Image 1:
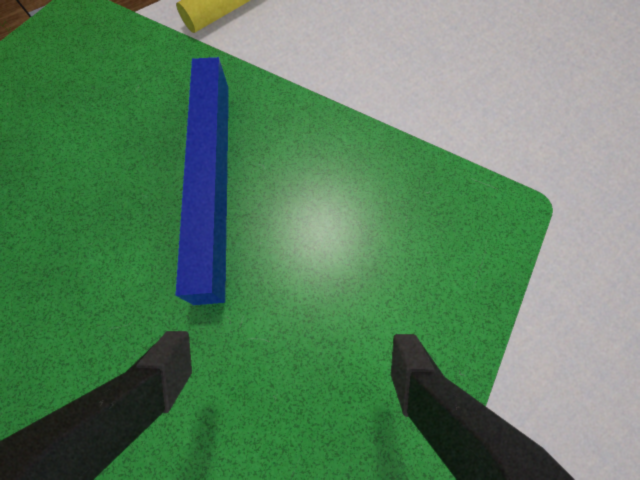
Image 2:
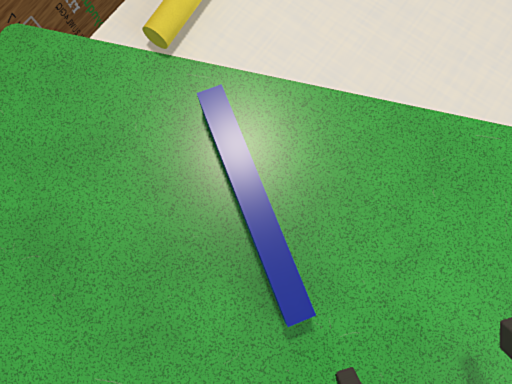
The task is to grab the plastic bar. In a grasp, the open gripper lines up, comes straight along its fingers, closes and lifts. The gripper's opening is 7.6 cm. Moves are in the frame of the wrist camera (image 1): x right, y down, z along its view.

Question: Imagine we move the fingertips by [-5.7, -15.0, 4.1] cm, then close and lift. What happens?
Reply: The fingers miss it, and close on air.
